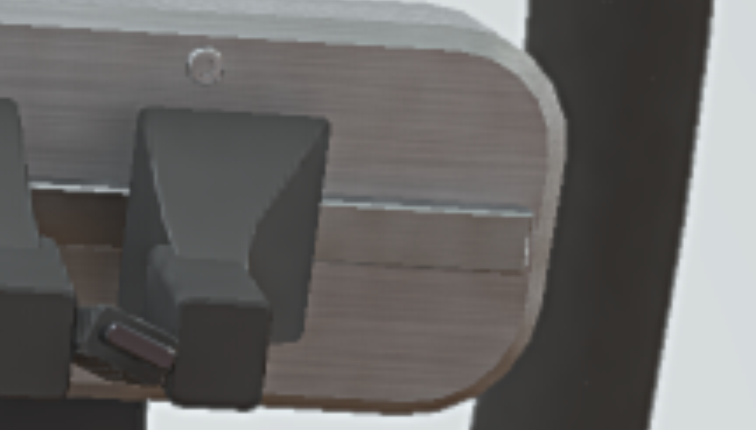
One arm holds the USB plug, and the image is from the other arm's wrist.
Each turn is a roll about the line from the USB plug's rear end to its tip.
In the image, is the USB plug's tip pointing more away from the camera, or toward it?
Toward

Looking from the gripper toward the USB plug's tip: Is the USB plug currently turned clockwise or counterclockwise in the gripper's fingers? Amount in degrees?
Counterclockwise, 22.9°

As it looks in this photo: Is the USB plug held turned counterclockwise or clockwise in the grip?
Clockwise
